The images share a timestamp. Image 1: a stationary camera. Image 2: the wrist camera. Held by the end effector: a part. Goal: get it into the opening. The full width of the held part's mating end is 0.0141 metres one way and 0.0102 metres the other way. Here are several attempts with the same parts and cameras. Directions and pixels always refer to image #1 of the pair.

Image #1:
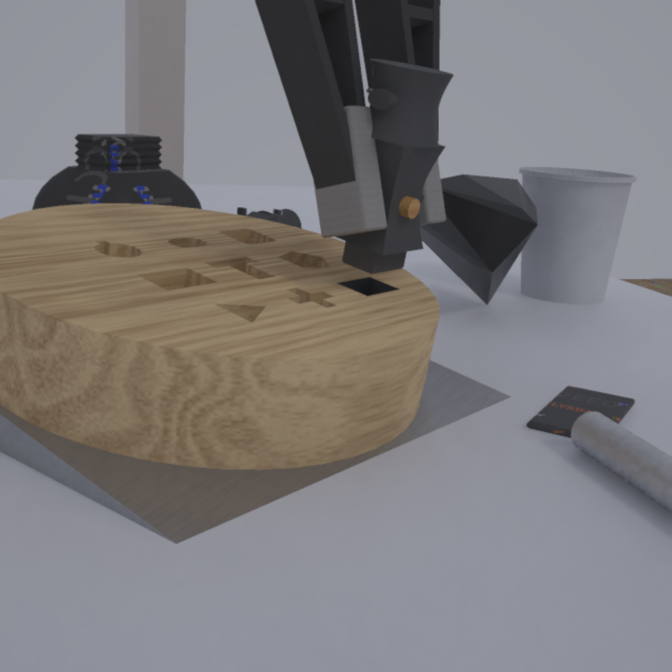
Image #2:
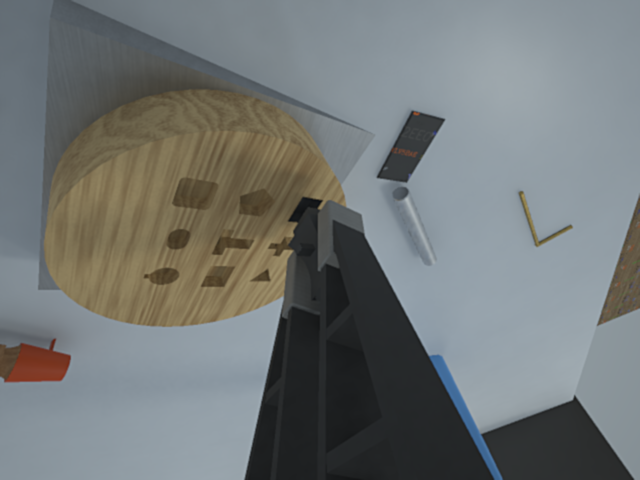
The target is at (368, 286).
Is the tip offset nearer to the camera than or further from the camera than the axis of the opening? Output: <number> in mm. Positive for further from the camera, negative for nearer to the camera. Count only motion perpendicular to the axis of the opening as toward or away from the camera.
0.0
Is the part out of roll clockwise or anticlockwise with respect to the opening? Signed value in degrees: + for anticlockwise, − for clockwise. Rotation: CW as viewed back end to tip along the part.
0
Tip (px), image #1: (372, 265)
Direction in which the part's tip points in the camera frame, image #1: [-0.18, 0.92, 0.34]
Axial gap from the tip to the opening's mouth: 5.8 mm

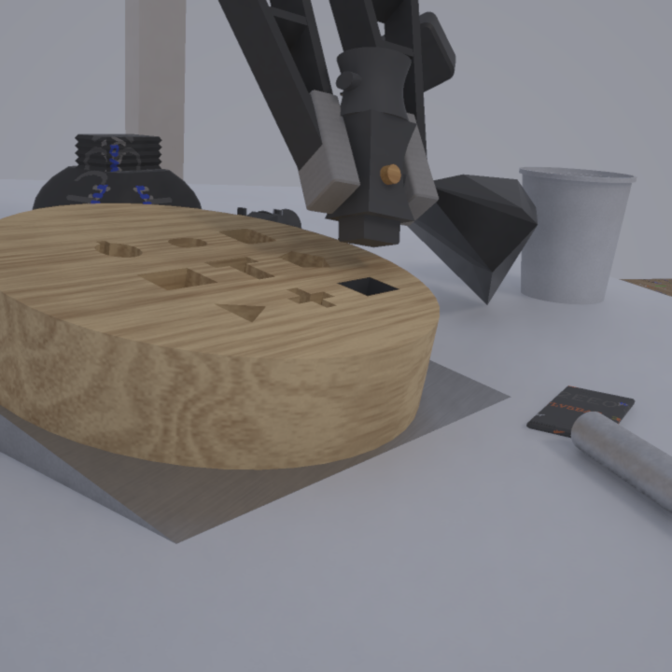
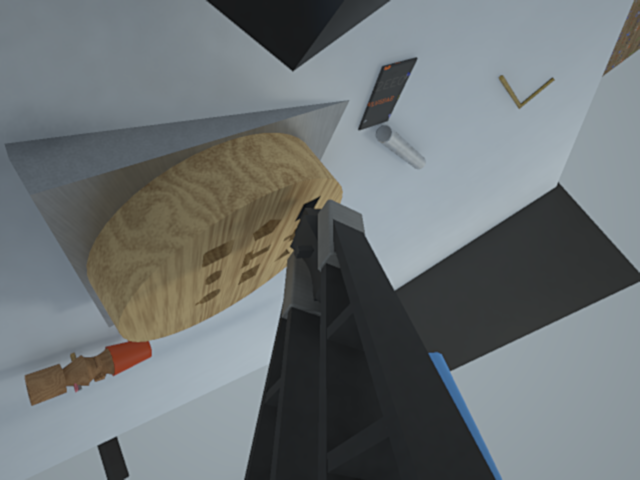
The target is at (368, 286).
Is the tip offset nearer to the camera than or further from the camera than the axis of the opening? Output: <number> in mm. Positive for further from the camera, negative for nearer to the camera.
12.6
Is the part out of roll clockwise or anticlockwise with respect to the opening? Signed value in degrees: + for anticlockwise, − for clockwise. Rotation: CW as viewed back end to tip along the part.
-10
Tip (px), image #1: (369, 243)
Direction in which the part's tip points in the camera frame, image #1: [-0.03, 1.00, -0.06]
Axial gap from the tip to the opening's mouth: 8.5 mm

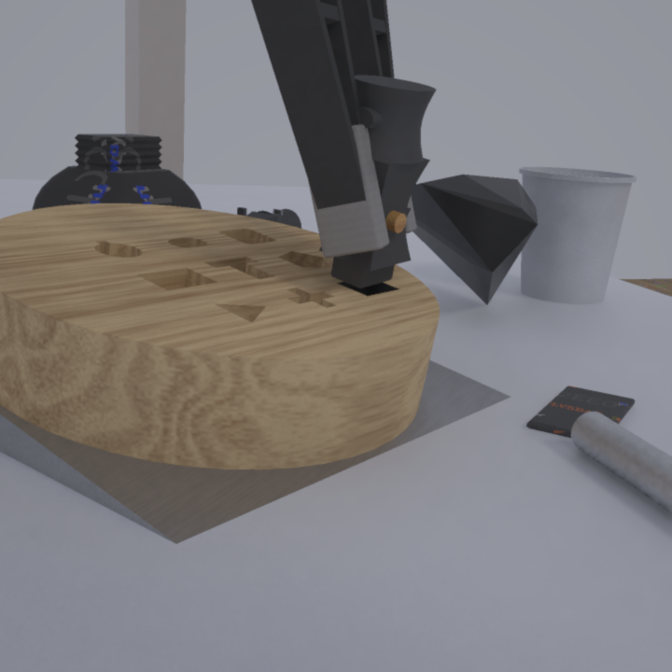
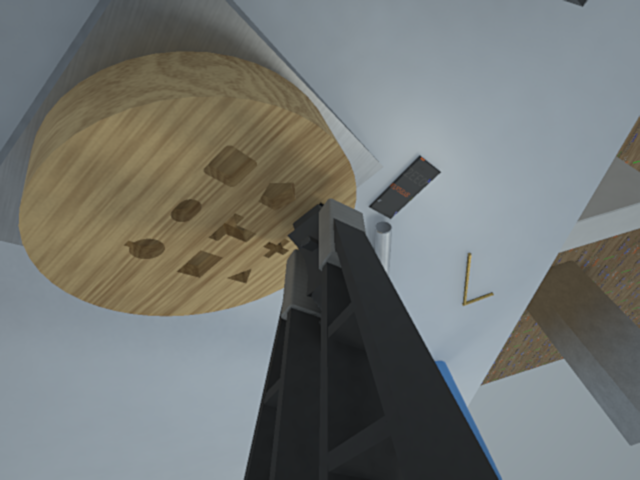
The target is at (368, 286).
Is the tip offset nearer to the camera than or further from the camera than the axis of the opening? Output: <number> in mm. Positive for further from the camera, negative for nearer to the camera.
1.5
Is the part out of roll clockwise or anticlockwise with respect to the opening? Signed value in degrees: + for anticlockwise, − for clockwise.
1
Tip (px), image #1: (361, 278)
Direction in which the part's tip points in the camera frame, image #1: [-0.15, 0.91, 0.38]
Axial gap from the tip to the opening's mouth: 1.3 mm

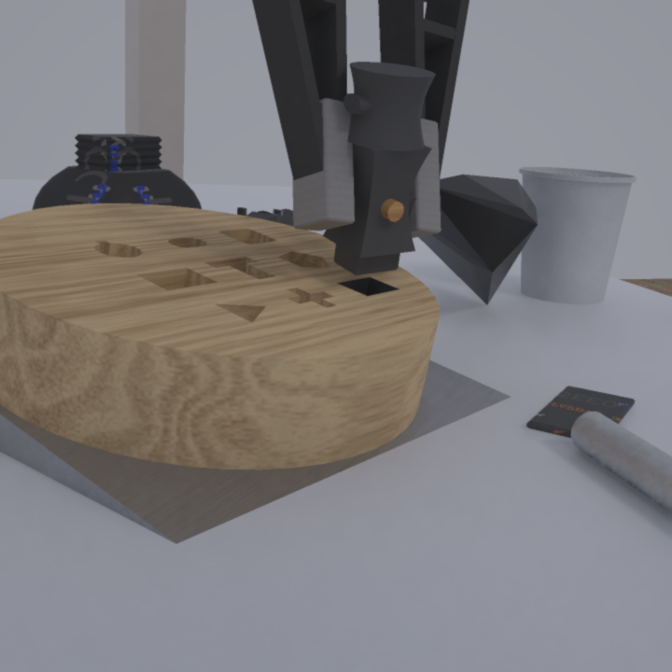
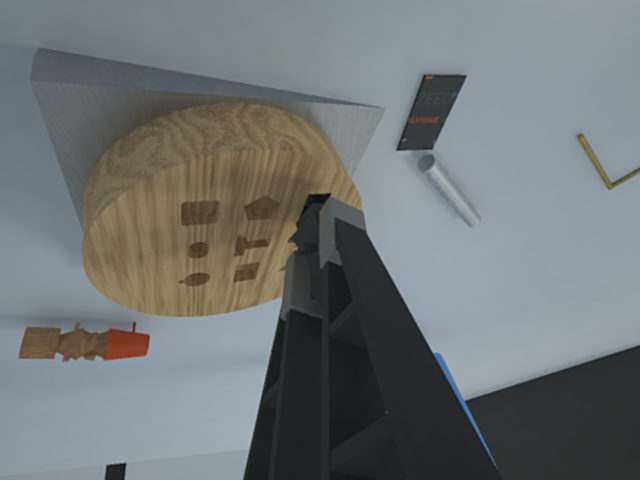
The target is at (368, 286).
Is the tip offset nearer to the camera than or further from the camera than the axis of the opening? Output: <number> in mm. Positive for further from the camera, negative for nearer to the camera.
1.8
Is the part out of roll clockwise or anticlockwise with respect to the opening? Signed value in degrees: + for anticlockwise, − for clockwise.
-15
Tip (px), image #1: (365, 266)
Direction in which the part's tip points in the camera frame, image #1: [-0.12, 0.90, 0.41]
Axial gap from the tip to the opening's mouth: 4.7 mm

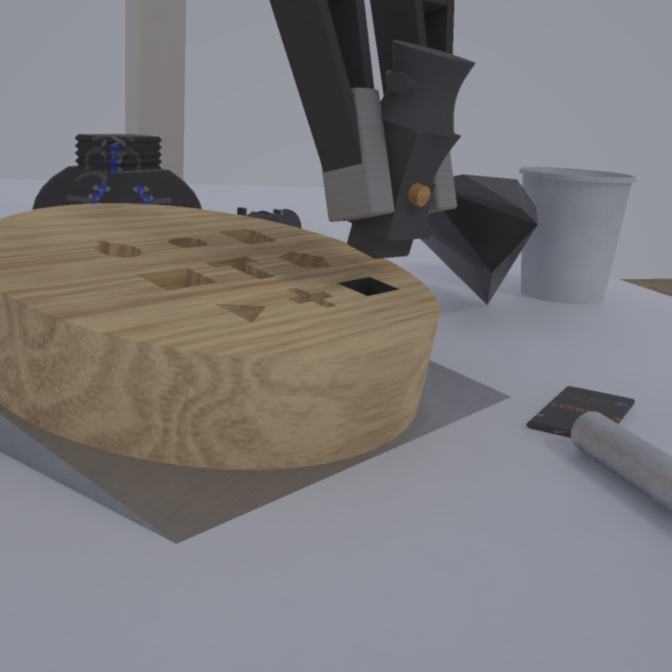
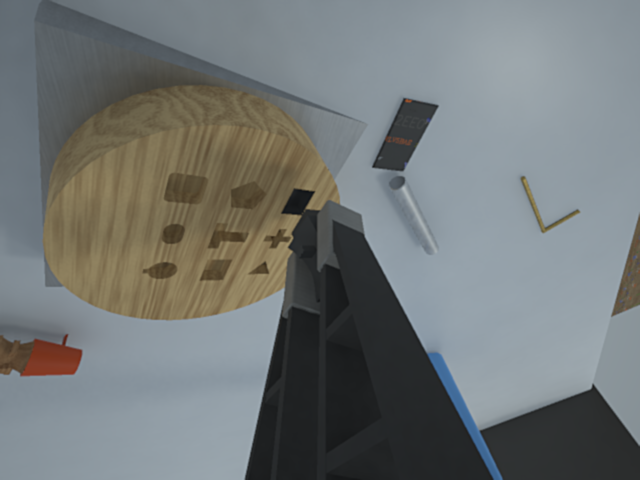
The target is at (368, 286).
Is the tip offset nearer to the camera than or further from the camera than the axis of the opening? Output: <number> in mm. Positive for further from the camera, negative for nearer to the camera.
-1.5
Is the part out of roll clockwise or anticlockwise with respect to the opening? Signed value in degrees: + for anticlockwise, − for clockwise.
-3
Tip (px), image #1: (377, 250)
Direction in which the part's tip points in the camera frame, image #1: [-0.25, 0.90, 0.36]
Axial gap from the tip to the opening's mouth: 10.4 mm
